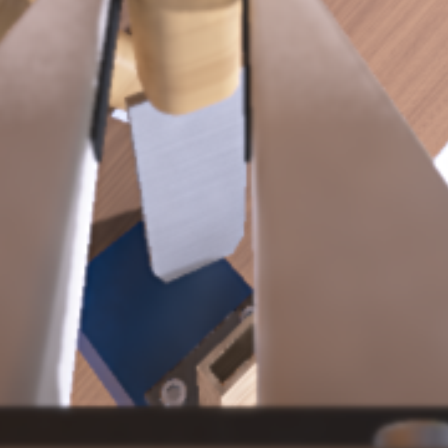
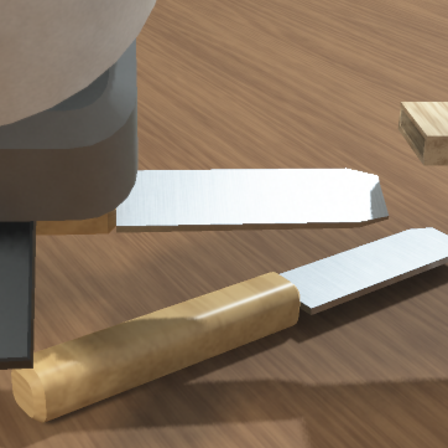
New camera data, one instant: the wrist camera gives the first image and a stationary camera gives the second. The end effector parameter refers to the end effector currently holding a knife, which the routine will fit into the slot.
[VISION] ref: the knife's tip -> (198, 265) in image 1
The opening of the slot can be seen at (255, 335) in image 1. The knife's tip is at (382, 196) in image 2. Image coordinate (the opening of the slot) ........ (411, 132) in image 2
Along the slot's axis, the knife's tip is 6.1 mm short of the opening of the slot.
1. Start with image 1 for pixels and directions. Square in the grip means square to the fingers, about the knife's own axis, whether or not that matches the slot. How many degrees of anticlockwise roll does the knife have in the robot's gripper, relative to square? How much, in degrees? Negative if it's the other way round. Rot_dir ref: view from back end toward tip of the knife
24.0
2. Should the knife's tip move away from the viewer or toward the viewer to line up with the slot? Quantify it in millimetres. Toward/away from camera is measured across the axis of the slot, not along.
Toward, 12.2 mm
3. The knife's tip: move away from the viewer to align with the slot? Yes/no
No
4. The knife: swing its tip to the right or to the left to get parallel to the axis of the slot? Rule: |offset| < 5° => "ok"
ok
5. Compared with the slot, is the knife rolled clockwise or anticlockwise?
Clockwise
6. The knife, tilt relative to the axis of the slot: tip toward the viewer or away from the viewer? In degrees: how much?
0.0°
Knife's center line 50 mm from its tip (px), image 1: (191, 139)
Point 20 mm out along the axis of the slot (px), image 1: (258, 297)
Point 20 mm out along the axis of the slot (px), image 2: (333, 132)
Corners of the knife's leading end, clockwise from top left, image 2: (377, 175), (389, 215), (388, 219), (376, 178)
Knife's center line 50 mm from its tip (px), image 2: (185, 199)
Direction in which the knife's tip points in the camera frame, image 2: [0.98, -0.02, 0.18]
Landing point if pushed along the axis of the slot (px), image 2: (405, 196)
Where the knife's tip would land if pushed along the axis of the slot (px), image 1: (199, 277)
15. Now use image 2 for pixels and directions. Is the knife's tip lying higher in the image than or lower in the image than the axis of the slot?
Lower
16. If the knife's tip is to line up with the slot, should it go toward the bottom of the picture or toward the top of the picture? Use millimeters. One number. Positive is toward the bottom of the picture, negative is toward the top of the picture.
-16.2
